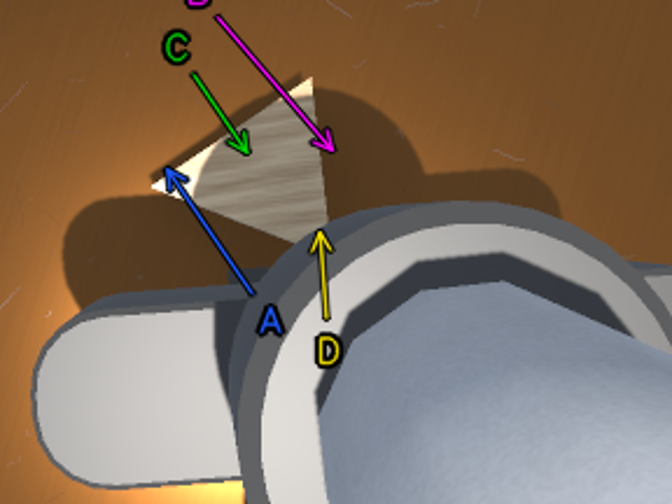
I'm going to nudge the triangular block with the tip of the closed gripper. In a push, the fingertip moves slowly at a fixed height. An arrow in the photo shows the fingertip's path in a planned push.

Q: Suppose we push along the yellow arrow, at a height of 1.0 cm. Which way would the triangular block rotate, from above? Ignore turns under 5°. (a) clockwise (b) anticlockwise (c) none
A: b
